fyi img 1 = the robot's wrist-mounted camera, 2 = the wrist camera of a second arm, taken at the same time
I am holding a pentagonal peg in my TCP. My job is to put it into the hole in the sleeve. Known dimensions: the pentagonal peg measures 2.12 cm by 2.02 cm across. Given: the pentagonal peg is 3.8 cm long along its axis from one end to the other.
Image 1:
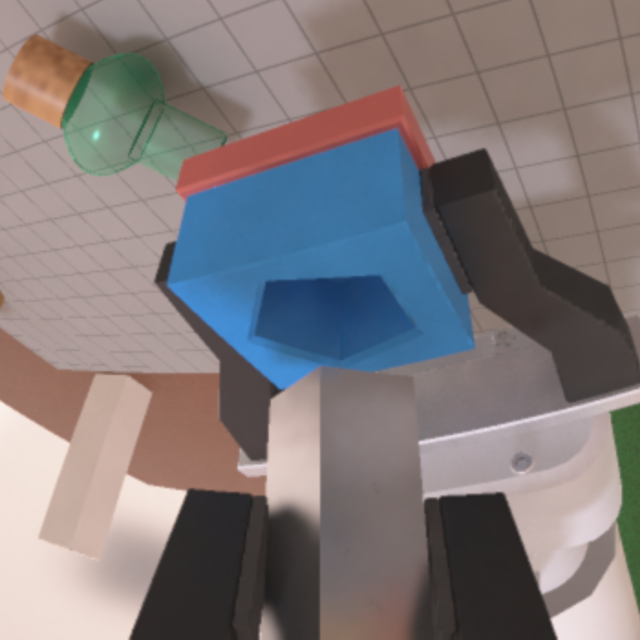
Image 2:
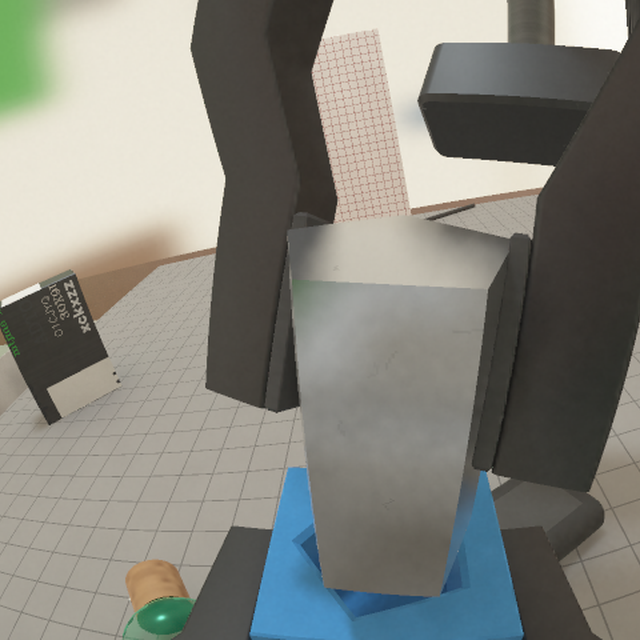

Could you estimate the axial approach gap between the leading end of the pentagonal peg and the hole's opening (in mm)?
9.9 mm
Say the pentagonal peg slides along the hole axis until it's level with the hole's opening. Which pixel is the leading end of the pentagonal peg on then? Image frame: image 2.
(388, 574)
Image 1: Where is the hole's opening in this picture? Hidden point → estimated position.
(330, 324)
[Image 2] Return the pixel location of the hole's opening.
(386, 544)
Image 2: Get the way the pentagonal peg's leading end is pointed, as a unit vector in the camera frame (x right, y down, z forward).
[-0.02, 0.93, 0.36]
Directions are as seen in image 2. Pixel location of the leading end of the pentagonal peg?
(388, 534)
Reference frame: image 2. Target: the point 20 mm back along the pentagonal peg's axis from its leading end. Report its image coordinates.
(392, 414)
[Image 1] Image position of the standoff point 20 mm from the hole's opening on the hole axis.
(328, 450)
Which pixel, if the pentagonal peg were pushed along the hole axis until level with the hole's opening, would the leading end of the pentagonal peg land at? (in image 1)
(347, 342)
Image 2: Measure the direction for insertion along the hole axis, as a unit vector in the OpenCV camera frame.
[0.00, 0.93, 0.36]
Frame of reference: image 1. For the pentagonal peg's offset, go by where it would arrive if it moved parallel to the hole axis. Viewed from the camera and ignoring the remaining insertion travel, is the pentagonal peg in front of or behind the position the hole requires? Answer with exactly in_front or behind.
behind
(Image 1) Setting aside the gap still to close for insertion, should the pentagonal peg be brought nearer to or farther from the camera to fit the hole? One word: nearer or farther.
nearer
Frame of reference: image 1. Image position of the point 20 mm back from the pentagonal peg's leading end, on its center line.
(350, 531)
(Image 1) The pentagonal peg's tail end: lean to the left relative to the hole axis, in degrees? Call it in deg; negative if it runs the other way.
-1
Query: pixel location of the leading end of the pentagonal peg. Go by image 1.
(347, 399)
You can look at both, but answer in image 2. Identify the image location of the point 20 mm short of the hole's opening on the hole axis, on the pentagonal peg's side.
(386, 448)
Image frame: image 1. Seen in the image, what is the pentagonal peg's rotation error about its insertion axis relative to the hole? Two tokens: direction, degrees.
clockwise 23
